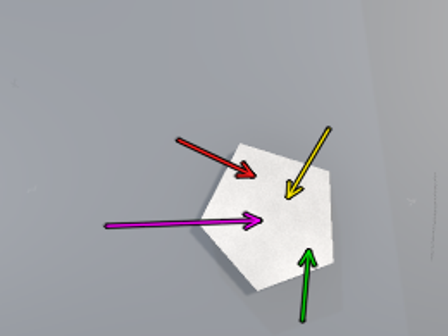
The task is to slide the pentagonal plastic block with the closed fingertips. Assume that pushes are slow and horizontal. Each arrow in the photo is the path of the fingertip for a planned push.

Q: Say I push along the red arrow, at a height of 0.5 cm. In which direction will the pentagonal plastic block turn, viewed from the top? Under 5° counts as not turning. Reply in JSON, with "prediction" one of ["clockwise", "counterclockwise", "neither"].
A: {"prediction": "clockwise"}

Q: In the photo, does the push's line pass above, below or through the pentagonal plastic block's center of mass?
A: Above it

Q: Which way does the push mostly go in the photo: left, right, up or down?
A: right

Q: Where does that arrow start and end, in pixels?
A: From (178, 140) to (252, 175)
